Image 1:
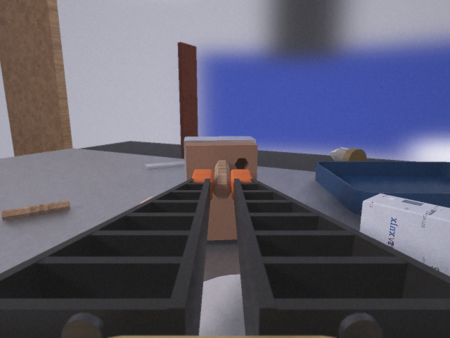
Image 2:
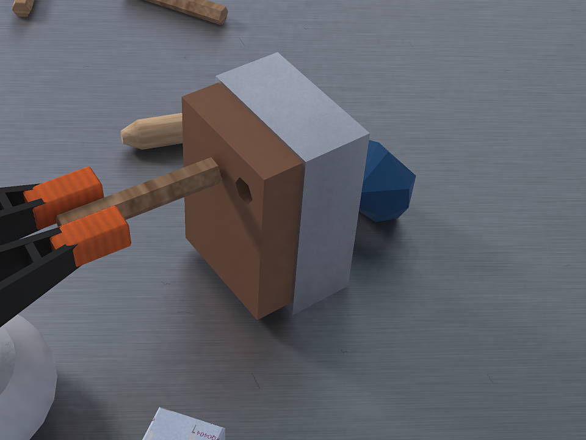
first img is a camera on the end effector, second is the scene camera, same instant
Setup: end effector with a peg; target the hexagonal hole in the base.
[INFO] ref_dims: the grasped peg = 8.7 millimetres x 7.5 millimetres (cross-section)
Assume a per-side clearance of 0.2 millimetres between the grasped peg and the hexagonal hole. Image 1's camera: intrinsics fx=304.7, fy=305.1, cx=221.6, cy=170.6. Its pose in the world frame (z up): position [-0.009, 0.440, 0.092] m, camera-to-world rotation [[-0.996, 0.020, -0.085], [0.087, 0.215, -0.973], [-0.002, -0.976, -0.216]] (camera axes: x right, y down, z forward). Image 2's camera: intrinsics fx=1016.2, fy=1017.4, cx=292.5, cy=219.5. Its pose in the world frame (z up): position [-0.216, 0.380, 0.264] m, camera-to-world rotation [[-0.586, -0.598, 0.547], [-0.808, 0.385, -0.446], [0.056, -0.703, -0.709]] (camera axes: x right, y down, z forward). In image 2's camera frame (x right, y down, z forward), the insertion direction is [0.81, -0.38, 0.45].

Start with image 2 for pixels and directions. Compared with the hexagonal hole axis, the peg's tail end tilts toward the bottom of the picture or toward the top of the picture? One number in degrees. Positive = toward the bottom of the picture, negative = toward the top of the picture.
-2.3
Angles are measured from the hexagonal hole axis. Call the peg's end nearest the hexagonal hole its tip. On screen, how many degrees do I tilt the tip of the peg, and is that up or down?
2.3°, up
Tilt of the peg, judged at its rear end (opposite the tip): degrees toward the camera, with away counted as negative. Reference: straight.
-4.9°
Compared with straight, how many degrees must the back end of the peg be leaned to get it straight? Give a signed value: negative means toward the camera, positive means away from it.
-4.9°
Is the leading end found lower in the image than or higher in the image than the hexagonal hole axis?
higher
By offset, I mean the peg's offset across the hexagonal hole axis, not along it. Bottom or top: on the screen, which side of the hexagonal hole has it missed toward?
top
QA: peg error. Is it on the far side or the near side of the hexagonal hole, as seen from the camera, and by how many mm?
Far side, 8.7 mm
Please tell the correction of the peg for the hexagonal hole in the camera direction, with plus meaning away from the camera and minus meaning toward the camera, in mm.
-8.7 mm
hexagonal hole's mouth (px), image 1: (241, 164)
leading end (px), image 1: (222, 166)
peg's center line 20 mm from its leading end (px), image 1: (222, 174)
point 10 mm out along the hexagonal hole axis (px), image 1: (244, 167)
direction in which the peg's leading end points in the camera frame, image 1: [0.00, -0.25, 0.97]
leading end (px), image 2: (215, 170)
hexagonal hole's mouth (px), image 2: (243, 191)
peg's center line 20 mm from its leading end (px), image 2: (155, 193)
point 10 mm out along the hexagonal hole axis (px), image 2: (215, 203)
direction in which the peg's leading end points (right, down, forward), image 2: [0.86, -0.36, 0.37]
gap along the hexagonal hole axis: 1.8 mm
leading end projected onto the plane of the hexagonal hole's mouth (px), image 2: (220, 168)
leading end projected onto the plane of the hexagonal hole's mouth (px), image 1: (221, 165)
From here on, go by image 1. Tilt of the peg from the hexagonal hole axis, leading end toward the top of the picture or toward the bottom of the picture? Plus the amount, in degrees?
2.1 deg up
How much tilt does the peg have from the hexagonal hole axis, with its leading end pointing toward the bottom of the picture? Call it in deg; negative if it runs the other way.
-2.1
